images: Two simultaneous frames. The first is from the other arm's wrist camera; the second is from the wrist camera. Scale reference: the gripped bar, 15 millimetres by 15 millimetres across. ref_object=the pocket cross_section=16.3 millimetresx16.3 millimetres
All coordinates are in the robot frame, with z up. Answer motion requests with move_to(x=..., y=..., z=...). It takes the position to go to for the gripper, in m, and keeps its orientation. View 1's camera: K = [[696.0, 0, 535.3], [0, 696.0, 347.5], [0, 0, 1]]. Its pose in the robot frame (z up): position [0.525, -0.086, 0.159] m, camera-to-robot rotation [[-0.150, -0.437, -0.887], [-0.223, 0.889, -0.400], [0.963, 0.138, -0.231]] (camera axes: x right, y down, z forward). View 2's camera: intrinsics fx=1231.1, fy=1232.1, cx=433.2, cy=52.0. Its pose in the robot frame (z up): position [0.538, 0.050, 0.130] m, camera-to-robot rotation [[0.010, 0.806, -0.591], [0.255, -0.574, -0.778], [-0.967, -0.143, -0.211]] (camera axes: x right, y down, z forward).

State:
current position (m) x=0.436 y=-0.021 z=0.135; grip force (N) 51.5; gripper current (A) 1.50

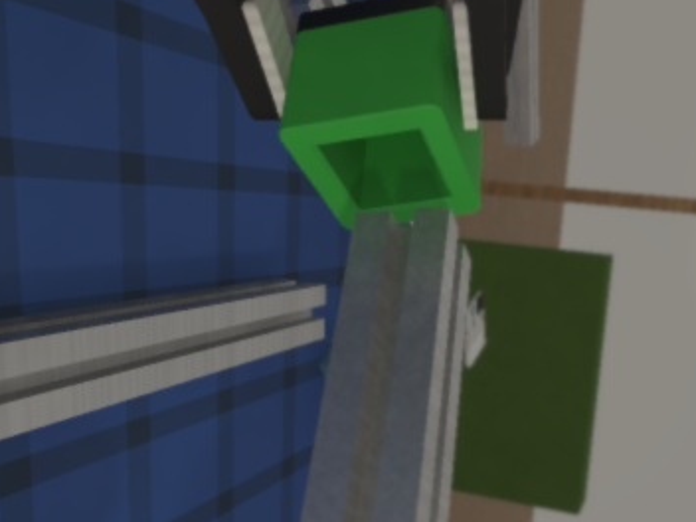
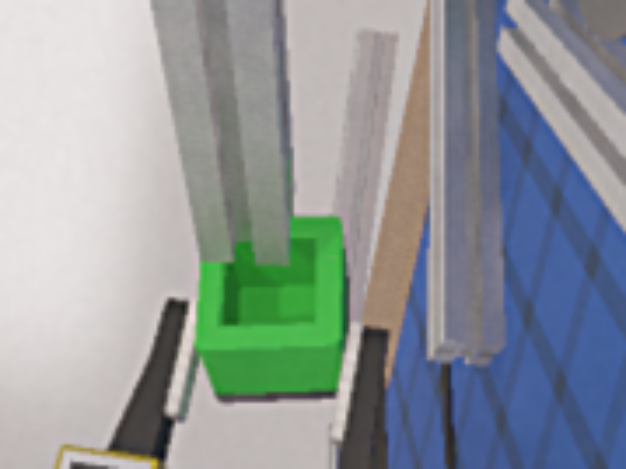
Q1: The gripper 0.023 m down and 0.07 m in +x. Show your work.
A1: Now at x=0.436 y=-0.021 z=0.135
Move by x=0.070 y=0.000 z=-0.023
x: 0.436 + 0.070 = 0.506
y: -0.021 + 0.000 = -0.021
z: 0.135 - 0.023 = 0.112
Final answer: move_to(x=0.506, y=-0.021, z=0.112)
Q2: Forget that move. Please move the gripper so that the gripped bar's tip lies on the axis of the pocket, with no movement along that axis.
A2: move_to(x=0.442, y=-0.020, z=0.132)
